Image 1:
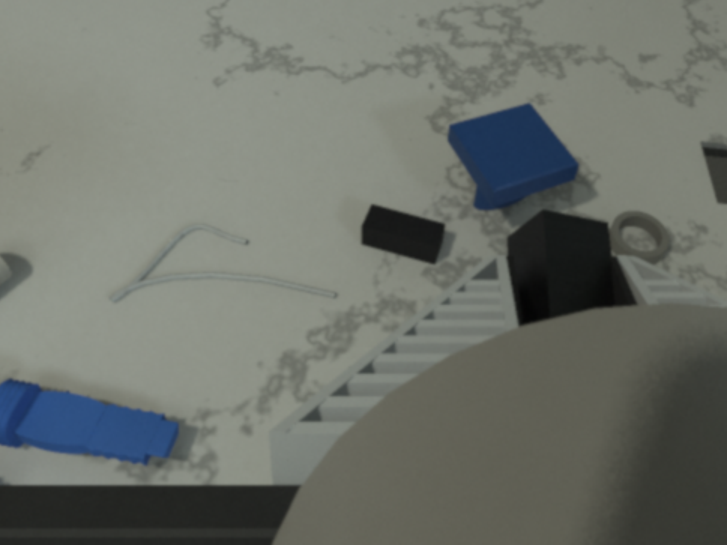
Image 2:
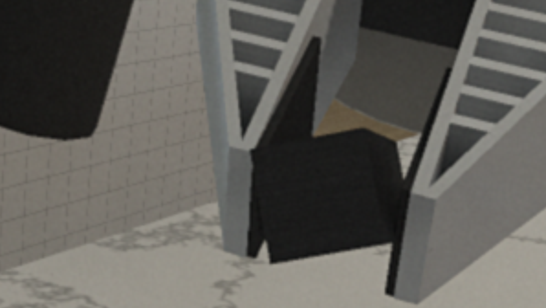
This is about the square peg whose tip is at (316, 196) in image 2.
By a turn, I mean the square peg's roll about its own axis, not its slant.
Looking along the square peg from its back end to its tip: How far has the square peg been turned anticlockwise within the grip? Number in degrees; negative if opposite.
-25
